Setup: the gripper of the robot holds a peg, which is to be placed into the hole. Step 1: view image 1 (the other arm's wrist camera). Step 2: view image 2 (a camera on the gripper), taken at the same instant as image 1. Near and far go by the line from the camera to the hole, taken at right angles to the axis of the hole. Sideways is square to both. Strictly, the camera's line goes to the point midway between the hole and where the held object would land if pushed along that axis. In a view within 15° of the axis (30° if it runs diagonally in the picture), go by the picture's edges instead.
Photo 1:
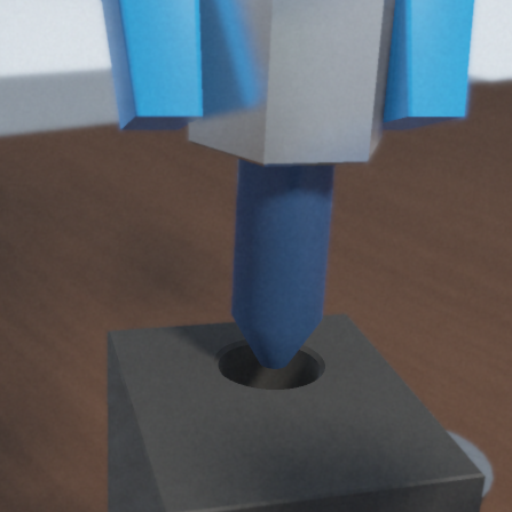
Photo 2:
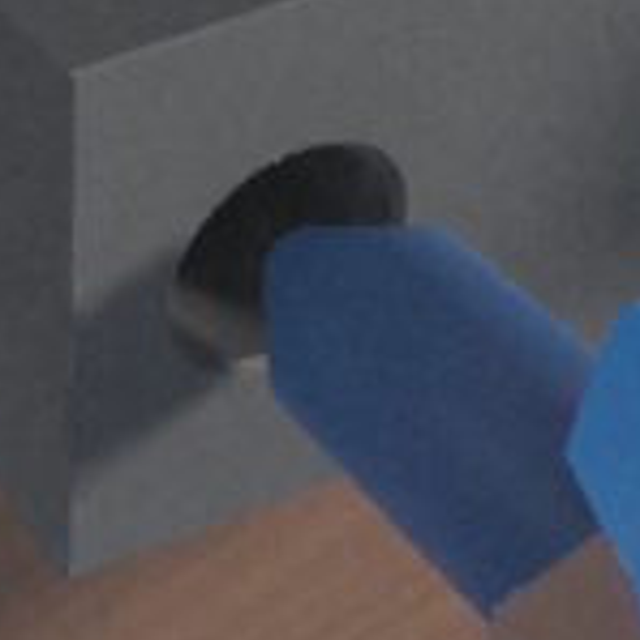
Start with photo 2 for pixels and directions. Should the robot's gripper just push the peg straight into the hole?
Yes. It's lined up and straight, so slide it straight in.
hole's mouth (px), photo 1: [269, 362]
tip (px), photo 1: [273, 362]
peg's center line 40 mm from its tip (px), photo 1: [291, 83]
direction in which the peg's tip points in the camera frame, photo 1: [-0.06, 0.93, 0.36]
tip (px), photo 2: [294, 256]
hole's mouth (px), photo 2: [287, 263]
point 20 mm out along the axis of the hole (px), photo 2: [499, 463]
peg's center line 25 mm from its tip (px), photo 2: [572, 516]
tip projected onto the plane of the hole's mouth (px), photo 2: [293, 255]
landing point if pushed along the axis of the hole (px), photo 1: [273, 363]
